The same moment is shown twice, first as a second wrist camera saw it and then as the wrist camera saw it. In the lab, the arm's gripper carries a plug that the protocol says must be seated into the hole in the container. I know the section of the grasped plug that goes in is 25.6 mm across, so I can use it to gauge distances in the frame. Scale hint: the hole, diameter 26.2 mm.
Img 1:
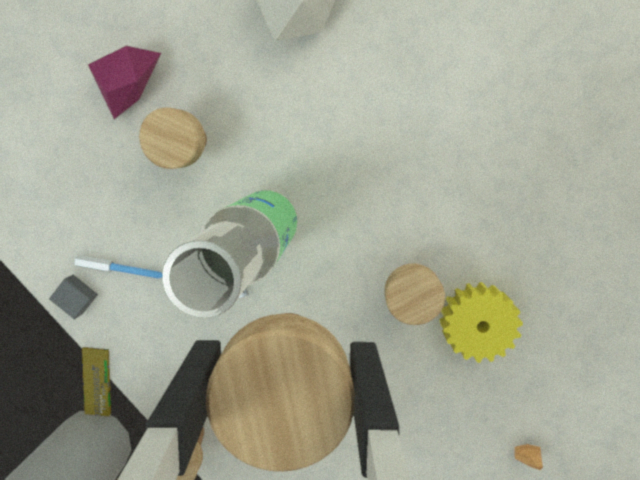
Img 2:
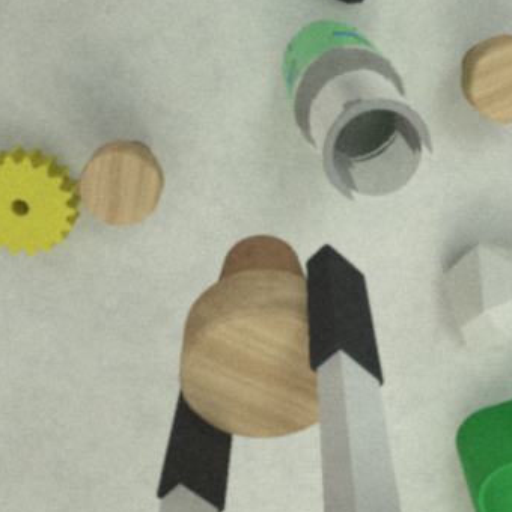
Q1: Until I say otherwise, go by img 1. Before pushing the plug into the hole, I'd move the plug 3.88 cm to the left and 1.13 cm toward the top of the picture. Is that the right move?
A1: Not yet. Tilt the plug's rear end 5 degrees to the left and 4 degrees toward the bottom of the picture, pivoting on its leading end. Then make that move, and slide it straight in.
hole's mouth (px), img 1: [201, 280]
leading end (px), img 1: [288, 342]
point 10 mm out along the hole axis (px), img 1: [193, 287]
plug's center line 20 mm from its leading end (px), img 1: [285, 365]
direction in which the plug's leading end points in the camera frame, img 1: [-0.02, -0.12, 0.99]
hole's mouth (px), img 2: [377, 153]
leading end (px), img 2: [261, 268]
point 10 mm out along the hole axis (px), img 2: [383, 163]
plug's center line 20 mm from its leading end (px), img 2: [262, 313]
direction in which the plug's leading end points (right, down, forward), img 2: [-0.04, -0.52, 0.85]
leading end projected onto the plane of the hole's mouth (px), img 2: [259, 222]
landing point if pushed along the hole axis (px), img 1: [299, 309]
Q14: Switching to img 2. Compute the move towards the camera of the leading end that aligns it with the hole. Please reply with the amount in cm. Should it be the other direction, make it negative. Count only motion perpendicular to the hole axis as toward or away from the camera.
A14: 1.14
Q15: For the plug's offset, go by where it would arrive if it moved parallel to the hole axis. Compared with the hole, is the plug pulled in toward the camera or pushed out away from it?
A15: Pushed out
